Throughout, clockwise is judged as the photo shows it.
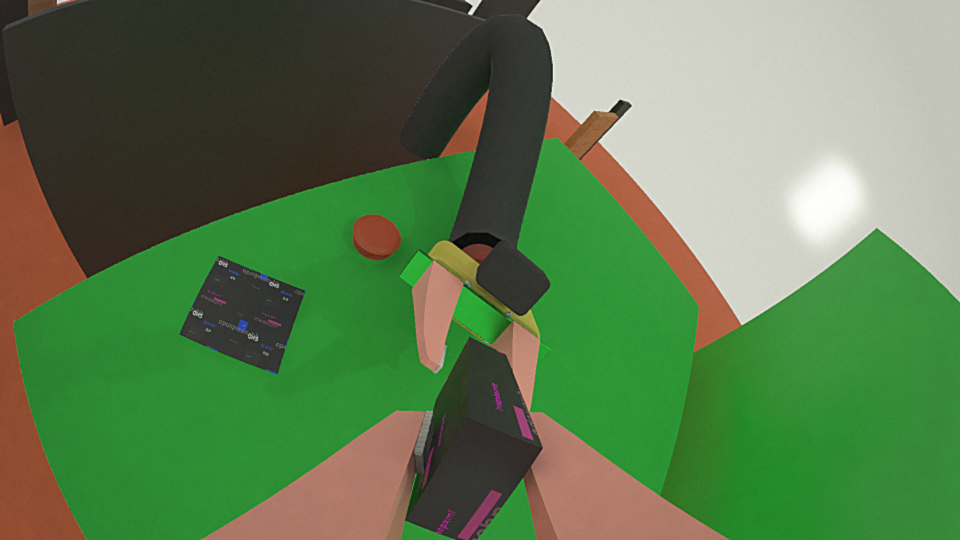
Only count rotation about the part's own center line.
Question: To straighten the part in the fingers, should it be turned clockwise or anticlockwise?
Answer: Anticlockwise
